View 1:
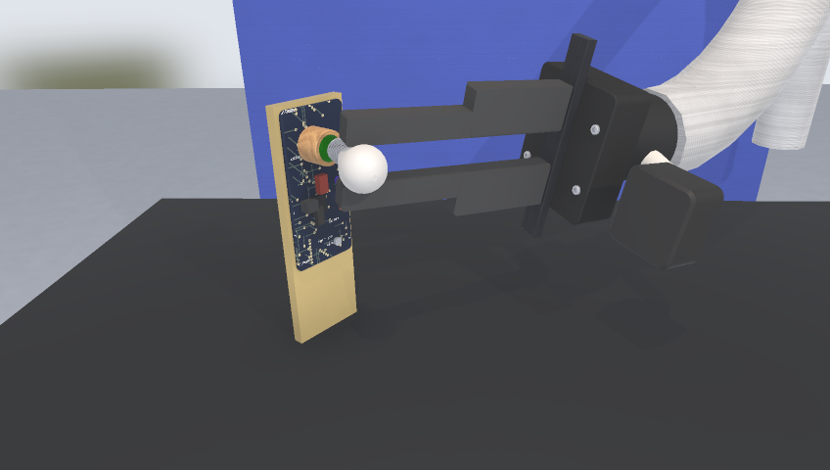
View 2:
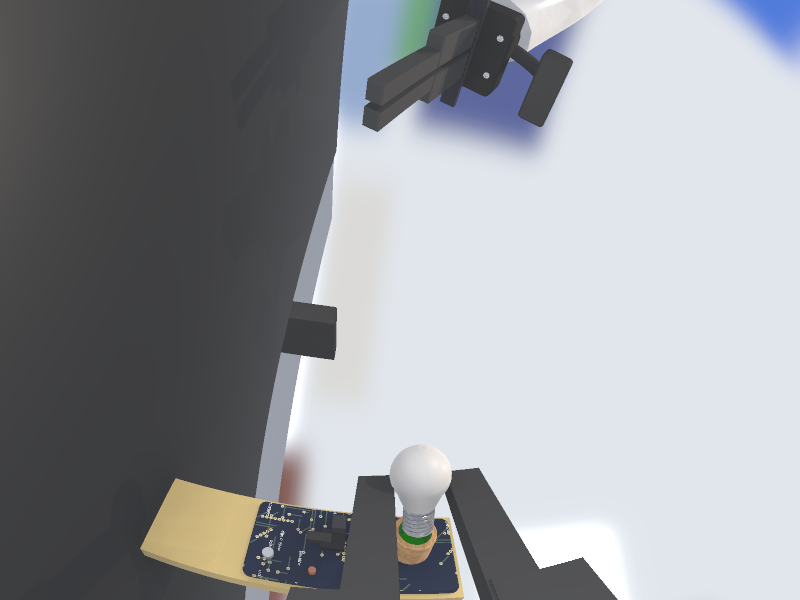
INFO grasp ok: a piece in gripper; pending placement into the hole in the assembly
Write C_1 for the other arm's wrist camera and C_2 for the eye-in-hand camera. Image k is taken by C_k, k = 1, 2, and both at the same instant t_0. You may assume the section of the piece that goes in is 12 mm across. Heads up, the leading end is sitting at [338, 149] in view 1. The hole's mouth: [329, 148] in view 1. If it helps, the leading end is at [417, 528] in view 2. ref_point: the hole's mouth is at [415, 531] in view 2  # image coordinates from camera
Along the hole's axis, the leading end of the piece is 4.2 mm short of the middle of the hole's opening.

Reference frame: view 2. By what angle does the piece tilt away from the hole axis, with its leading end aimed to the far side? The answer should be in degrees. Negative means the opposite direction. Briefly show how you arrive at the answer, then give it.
Leading end at [417, 528]
30 mm back along its center line: [421, 463]
If it were straight, that would be at [435, 480]
The difference has a component of 14.7 px to the far side
At about 2.06 px/mm, that's 14.7 / 2.06 = 7.1 mm
Its back end leans asin(7.1 / 30) = 14° that way, so its leading end points to the near side
So: -14
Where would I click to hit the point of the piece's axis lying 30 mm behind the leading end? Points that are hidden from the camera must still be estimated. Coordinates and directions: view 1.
[367, 172]
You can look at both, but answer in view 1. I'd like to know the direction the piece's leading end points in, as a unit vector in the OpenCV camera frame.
[-0.53, -0.46, 0.71]
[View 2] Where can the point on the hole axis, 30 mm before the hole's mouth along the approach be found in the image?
[432, 484]
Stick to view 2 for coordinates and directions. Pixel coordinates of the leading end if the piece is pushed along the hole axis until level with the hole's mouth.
[415, 534]
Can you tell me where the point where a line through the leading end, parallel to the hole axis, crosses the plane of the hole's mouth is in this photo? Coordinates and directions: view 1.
[332, 147]
